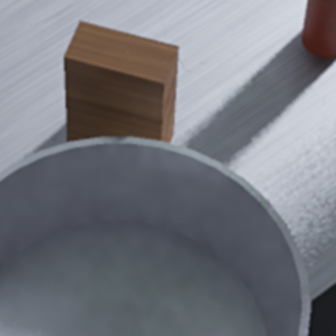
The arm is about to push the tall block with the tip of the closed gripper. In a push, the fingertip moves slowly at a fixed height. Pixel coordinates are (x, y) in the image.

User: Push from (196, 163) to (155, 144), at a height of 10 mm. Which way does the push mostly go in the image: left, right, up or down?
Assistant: left

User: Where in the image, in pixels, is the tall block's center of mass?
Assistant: (120, 96)

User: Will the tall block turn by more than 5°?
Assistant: No.
